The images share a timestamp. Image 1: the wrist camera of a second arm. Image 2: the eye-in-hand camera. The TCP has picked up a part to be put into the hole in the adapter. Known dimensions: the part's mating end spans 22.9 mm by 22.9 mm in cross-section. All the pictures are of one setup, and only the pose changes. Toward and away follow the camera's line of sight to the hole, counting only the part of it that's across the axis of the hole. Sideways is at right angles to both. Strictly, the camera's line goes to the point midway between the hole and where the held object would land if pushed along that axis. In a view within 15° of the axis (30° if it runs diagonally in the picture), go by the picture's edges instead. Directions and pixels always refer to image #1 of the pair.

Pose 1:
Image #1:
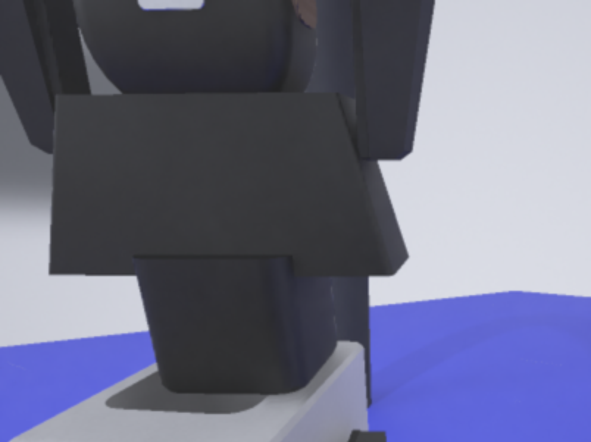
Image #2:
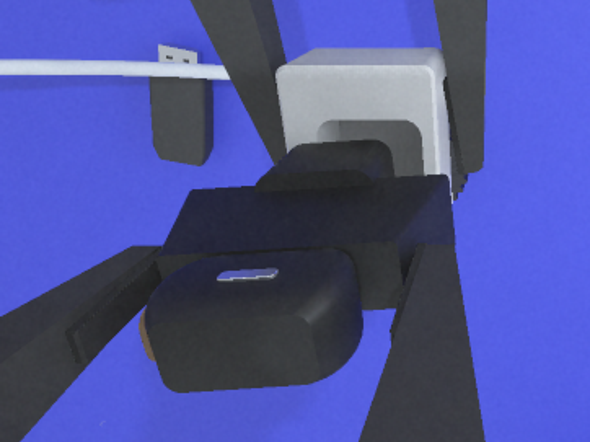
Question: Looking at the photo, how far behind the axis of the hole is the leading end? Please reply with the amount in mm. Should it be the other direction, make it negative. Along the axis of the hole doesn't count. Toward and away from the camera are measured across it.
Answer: 0.5
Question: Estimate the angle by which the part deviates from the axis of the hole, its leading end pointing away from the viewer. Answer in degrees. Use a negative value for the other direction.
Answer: 1
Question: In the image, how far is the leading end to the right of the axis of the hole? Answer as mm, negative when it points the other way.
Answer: 7.2
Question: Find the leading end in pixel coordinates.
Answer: [258, 367]
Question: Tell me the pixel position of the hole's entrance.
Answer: [212, 380]

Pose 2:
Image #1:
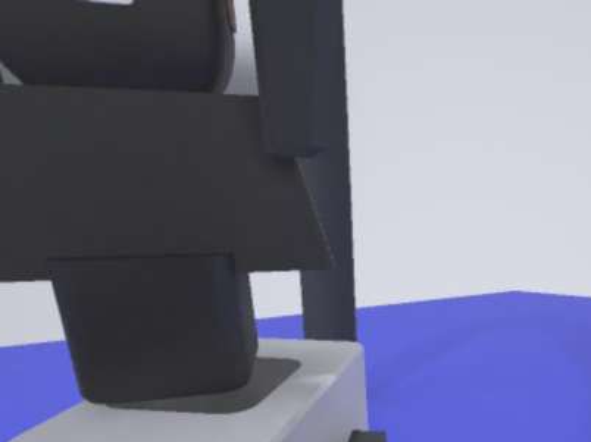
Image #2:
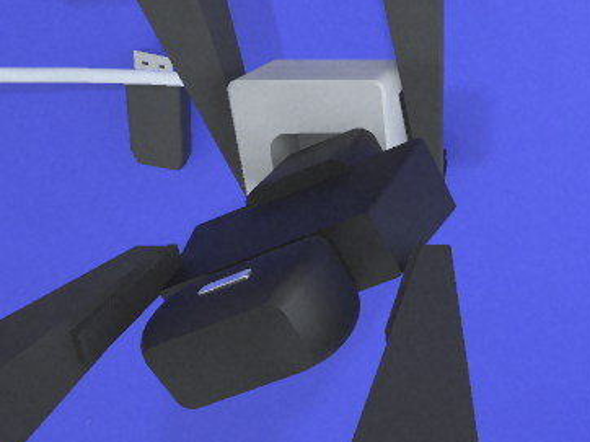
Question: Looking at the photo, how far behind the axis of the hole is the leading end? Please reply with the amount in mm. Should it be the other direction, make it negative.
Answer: 3.0
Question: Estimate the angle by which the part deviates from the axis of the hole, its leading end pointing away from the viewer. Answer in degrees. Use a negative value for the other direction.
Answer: 0
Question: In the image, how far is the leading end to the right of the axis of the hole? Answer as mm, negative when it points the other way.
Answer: -4.2
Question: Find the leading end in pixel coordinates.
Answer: [181, 372]
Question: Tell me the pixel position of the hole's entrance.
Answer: [212, 380]

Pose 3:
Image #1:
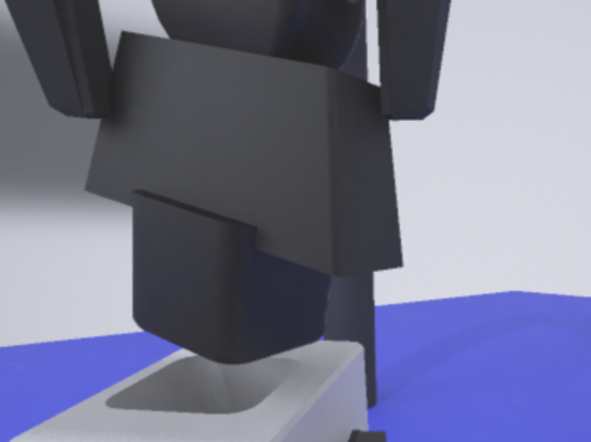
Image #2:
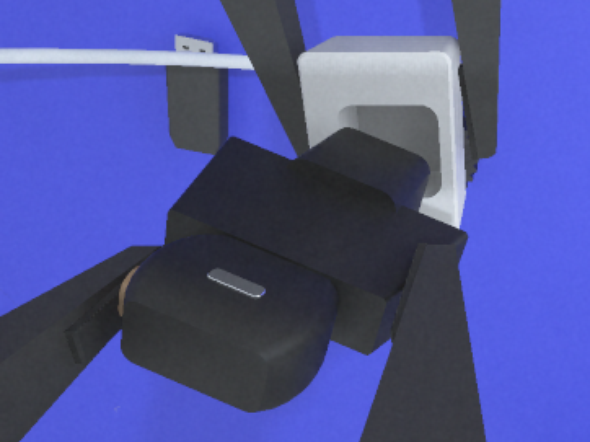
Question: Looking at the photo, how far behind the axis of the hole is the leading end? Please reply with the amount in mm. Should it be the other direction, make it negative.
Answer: 2.9
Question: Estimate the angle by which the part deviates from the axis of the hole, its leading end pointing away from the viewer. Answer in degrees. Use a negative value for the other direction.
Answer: 6
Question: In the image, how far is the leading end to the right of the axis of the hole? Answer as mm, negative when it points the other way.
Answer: 4.4
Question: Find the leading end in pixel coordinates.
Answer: [234, 331]
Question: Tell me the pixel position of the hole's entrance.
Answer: [212, 380]
